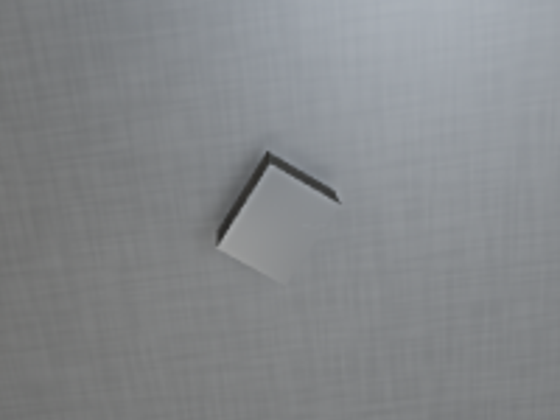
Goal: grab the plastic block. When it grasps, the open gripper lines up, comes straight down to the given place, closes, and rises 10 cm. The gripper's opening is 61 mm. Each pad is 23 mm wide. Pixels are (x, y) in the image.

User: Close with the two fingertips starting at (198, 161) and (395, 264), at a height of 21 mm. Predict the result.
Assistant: The fingers miss it, and close on air.
